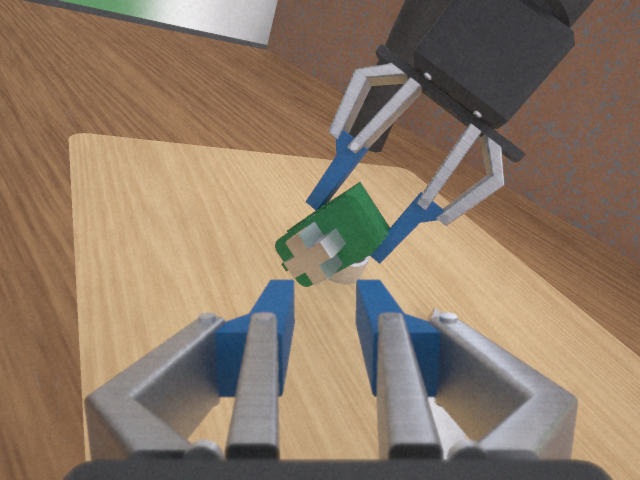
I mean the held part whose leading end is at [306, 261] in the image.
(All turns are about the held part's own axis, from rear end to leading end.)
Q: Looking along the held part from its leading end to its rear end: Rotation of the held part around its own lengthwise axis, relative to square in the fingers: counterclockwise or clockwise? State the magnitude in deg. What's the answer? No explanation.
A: 19 degrees clockwise
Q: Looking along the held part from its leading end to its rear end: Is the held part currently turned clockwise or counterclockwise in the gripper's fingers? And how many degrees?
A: 19 degrees clockwise
